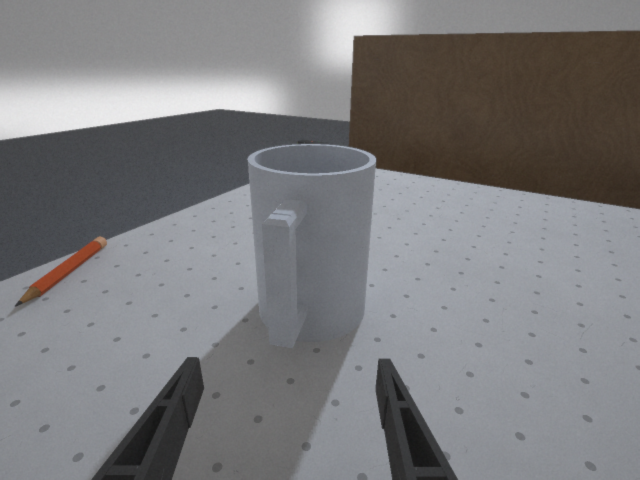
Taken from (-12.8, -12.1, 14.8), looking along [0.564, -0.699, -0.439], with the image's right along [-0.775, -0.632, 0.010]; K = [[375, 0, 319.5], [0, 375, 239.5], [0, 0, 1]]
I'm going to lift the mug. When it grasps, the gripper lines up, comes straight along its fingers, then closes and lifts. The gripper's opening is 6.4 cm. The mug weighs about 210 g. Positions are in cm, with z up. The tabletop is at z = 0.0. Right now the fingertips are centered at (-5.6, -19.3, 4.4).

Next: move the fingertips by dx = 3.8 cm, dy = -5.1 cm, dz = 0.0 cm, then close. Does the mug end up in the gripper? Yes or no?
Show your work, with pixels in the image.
Open fingertips: (242, 279) and (366, 280)
Their height above the table: 4.4 cm
Way in: clear.
The fingers overlap it by 2.4 cm from their tips.
Width at the pads: 1.2 cm
Once gripped, the pads press on it head-on.
Weight: about 210 g
Center of mass: (309, 252)
The pads can hold that.
Answer: Yes

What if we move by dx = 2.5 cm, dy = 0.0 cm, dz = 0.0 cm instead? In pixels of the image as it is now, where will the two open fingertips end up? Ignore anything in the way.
(164, 342) and (322, 343)

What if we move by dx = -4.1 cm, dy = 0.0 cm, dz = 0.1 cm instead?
(283, 436) and (494, 438)

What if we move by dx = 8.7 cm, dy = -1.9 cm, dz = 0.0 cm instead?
(133, 273) and (254, 274)
